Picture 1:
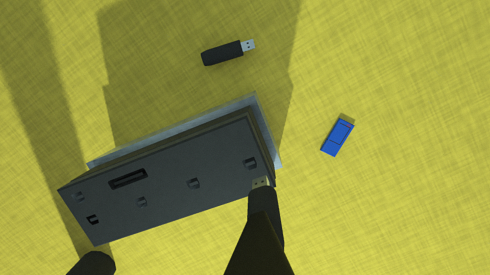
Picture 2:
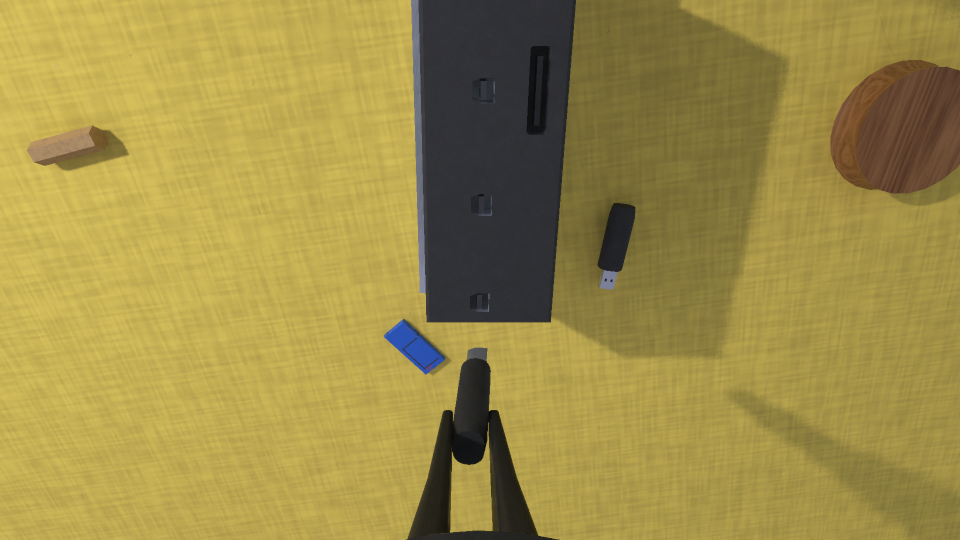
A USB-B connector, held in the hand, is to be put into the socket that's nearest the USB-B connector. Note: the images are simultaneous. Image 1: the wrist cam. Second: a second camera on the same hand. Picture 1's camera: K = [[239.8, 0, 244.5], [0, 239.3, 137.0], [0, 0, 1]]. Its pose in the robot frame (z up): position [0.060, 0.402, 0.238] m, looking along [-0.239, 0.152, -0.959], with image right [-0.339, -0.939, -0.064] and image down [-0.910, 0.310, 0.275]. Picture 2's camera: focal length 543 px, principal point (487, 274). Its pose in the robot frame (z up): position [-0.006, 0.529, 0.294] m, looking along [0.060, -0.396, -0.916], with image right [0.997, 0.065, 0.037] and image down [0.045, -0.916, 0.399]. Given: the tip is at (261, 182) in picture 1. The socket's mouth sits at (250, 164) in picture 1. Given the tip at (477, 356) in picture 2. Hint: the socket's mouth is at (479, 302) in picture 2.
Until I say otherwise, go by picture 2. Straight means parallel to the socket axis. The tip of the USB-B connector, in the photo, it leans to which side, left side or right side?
right
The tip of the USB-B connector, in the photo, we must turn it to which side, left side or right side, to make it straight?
left
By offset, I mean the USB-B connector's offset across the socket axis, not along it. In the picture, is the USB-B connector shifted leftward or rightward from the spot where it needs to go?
It's shifted leftward.
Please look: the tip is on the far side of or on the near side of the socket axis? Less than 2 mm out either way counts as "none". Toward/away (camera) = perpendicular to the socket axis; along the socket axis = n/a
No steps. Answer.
far side
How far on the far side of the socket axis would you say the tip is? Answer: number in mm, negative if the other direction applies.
7.5
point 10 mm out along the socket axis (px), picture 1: (249, 170)
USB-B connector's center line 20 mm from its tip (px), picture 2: (474, 387)
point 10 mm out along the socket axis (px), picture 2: (480, 313)
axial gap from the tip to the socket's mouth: 29.9 mm
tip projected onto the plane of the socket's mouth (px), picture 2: (476, 318)
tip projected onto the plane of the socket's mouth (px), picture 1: (261, 162)
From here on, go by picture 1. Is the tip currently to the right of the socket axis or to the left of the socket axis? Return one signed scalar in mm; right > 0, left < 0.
7.5
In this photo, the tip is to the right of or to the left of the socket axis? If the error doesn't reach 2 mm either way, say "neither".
right
